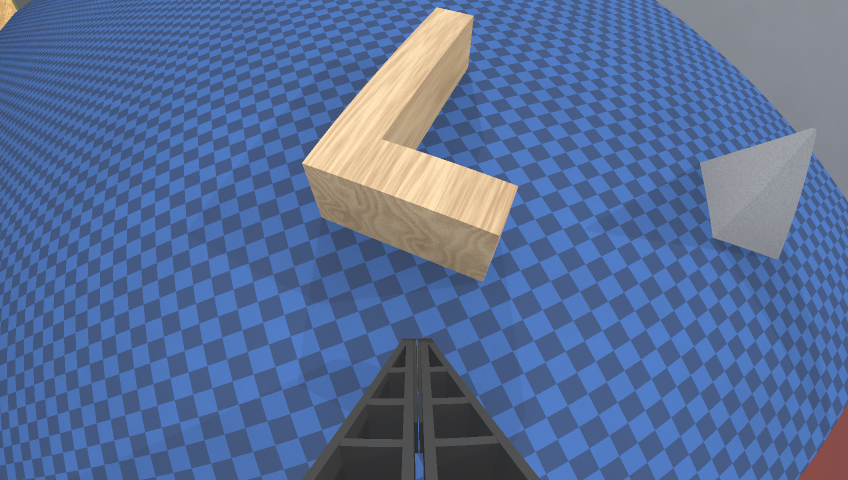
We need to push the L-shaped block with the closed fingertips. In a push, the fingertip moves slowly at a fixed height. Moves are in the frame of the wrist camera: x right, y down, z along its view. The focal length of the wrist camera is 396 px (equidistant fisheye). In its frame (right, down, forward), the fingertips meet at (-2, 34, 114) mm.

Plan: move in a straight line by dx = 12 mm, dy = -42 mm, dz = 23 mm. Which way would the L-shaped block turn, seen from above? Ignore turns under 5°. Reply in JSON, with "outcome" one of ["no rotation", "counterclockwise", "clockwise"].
{"outcome": "counterclockwise"}

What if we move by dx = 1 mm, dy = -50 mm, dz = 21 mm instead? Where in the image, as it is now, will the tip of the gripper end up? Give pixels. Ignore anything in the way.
(419, 191)

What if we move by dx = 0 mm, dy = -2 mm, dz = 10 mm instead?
(417, 339)

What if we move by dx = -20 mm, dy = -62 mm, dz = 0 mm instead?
(349, 143)
